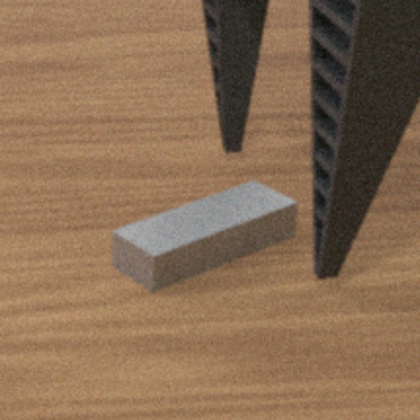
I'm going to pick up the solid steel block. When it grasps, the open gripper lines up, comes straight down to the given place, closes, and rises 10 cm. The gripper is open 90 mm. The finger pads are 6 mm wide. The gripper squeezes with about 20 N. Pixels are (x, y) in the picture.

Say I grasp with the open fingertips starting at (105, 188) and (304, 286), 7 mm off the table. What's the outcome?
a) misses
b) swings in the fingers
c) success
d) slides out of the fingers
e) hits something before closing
c
